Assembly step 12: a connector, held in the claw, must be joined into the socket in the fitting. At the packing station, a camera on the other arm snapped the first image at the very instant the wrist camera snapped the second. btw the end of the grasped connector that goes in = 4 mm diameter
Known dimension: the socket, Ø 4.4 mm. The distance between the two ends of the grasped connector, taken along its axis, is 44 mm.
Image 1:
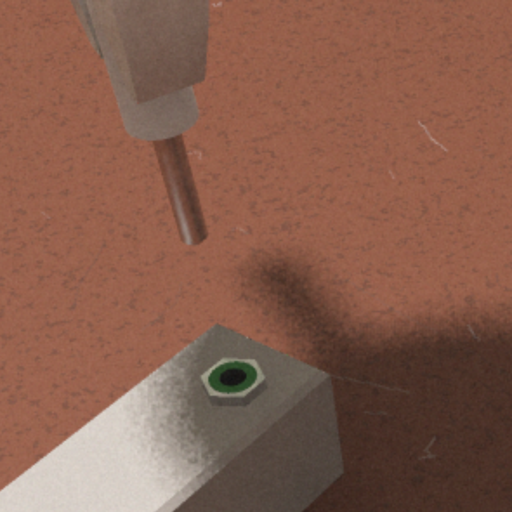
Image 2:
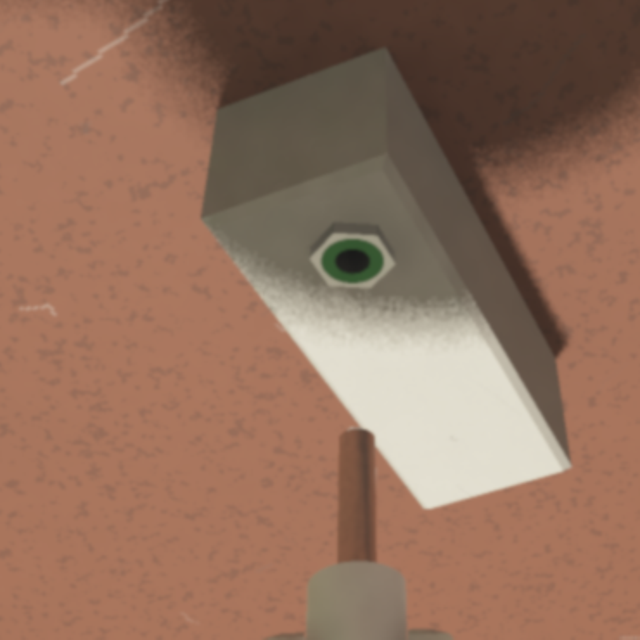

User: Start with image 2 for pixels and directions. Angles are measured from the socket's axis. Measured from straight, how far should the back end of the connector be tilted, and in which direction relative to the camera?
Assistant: 3°, toward the camera

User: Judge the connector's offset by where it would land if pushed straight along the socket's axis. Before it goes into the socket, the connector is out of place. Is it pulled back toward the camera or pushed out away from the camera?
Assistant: Pushed out

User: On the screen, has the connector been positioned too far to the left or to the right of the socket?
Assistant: It has been positioned too far to the right.

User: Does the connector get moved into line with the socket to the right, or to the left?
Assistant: left

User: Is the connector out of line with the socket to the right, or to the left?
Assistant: right
